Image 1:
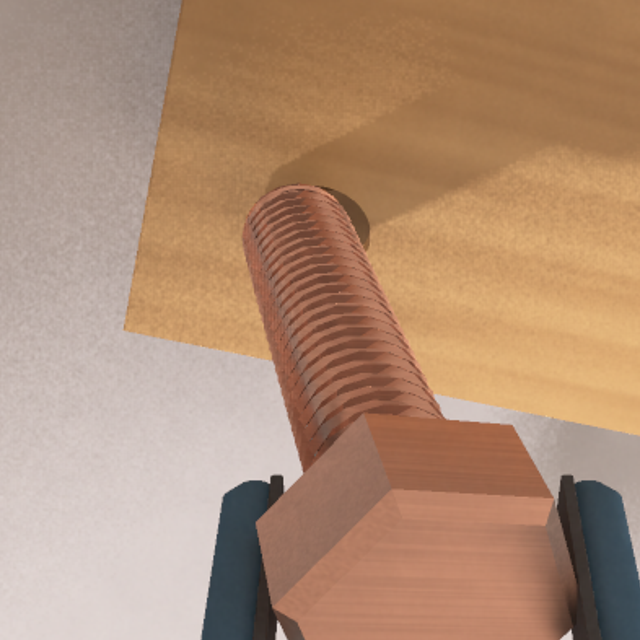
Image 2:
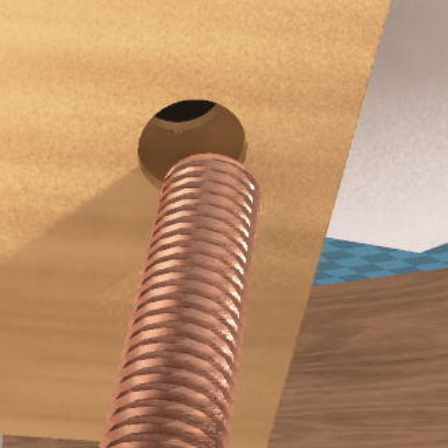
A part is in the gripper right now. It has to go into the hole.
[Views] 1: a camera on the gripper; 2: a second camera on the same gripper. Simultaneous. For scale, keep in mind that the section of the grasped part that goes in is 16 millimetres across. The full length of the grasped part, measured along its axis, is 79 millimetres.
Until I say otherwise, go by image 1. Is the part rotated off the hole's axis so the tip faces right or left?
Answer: Left
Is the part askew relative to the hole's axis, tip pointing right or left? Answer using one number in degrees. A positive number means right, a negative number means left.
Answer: -11.9
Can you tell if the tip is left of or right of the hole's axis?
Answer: Left
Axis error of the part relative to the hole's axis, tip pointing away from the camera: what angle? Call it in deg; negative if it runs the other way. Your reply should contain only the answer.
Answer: 11.0
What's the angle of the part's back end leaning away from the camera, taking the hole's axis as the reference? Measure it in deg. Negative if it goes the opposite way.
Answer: -11.0
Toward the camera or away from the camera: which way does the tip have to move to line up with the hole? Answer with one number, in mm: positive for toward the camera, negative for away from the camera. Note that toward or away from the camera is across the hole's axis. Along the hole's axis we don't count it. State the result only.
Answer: -4.2
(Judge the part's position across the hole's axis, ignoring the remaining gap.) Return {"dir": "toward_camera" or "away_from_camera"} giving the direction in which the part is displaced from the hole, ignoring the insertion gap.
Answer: {"dir": "toward_camera"}
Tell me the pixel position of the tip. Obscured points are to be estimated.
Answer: (295, 231)
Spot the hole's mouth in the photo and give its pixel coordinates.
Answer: (312, 234)
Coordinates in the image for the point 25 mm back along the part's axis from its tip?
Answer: (326, 315)
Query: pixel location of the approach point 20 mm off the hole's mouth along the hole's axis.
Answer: (304, 318)
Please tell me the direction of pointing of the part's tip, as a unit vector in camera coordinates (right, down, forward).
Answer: [-0.23, -0.44, 0.87]
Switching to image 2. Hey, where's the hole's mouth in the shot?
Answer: (192, 150)
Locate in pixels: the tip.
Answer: (211, 190)
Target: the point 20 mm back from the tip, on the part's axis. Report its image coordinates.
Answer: (195, 280)
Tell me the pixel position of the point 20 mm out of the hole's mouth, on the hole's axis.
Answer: (203, 214)
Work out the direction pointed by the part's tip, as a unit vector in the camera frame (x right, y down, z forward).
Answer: [0.20, -0.73, 0.65]
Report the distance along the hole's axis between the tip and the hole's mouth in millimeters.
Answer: 5.7 mm
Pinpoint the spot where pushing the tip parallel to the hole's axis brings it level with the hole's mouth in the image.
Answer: (208, 173)
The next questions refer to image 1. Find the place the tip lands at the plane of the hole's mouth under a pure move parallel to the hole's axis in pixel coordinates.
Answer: (297, 209)
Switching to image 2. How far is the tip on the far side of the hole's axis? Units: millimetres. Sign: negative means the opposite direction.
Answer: 4.6
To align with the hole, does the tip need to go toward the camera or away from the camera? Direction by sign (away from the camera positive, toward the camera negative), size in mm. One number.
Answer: -4.6
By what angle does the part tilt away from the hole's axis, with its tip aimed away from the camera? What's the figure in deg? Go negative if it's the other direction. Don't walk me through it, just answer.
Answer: -8.6
